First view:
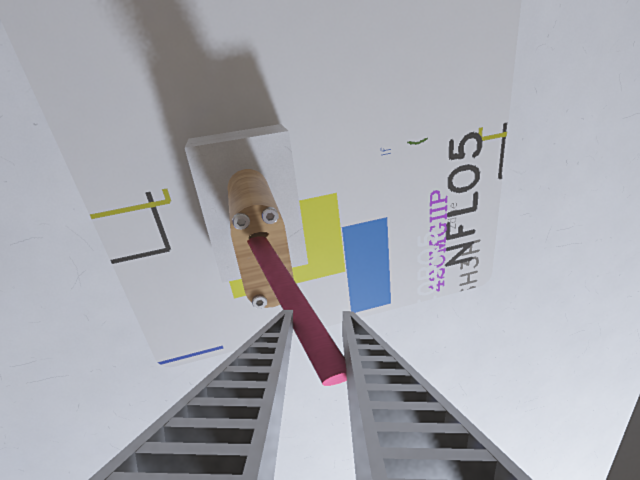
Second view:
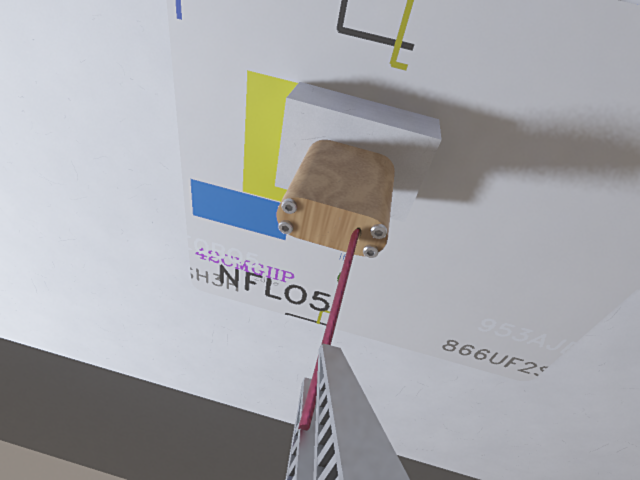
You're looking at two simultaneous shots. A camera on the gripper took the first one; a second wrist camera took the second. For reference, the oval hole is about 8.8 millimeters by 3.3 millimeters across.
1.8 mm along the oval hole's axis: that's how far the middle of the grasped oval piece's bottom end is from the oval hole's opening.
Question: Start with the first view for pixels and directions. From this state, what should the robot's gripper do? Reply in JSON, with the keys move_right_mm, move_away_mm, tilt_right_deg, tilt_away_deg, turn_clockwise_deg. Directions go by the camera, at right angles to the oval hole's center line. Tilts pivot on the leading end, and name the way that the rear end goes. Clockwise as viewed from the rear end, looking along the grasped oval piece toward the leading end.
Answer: {"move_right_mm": 1.1, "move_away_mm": -0.9, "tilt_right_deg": -8, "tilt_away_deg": -1, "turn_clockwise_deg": -7}
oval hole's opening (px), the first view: (258, 235)
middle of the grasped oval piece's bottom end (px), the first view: (256, 240)
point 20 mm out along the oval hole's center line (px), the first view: (263, 257)
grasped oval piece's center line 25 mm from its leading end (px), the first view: (273, 267)
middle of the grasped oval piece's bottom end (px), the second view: (355, 235)
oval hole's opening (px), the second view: (356, 235)
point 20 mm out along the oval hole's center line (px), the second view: (350, 264)
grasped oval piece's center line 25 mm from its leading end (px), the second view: (343, 278)
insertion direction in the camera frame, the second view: [0.21, -0.63, 0.75]
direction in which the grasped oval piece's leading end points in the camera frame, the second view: [0.26, -0.72, 0.64]
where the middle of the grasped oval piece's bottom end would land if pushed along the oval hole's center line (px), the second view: (355, 232)
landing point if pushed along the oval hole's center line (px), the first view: (256, 238)
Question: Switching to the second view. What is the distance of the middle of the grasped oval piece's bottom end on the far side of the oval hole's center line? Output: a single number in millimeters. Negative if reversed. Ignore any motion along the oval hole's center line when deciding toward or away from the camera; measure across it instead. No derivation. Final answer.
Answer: -1
